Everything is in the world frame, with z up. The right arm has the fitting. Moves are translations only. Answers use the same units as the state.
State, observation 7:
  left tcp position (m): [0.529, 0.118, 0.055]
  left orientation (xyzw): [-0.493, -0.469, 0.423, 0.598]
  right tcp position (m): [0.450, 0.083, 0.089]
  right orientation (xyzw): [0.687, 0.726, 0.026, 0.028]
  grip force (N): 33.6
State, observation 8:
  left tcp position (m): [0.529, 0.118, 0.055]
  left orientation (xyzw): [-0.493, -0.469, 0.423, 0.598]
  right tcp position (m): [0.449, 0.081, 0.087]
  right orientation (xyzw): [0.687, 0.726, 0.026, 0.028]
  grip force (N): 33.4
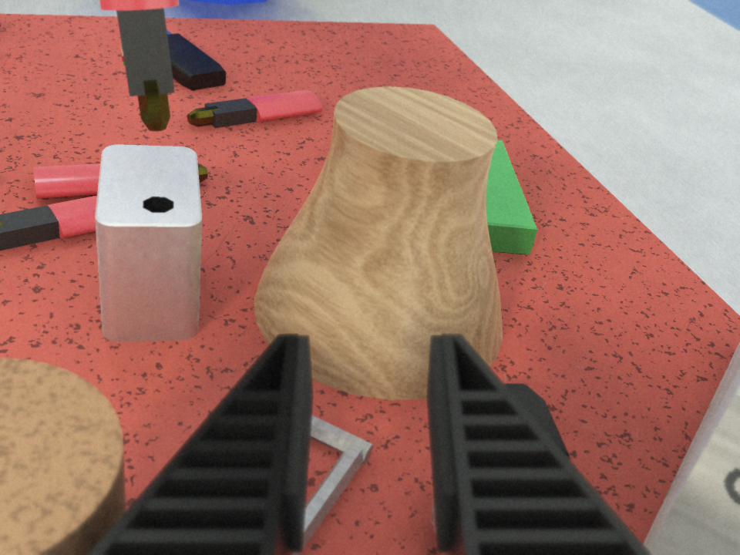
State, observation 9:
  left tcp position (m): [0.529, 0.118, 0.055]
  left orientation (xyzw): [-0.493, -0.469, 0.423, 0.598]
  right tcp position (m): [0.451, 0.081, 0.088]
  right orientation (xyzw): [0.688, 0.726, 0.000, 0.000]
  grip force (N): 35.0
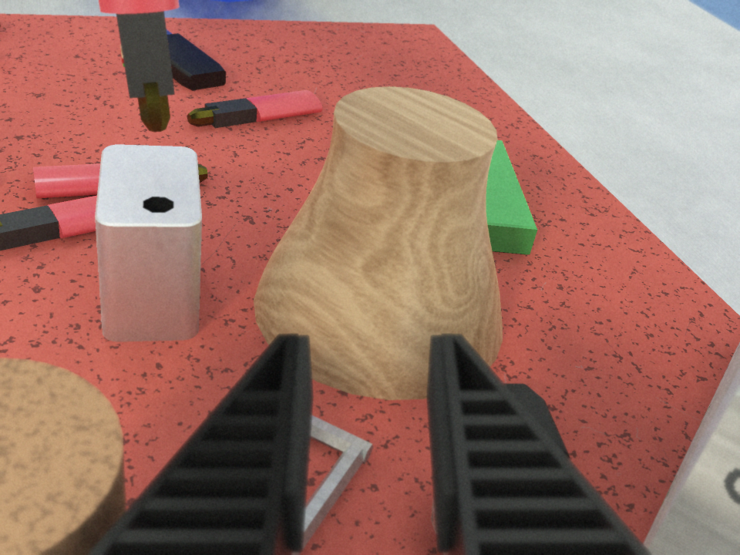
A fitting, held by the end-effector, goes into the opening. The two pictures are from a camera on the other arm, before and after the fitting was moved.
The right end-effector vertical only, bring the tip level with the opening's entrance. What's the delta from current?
[0.000, 0.000, -0.022]
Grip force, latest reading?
35.0 N
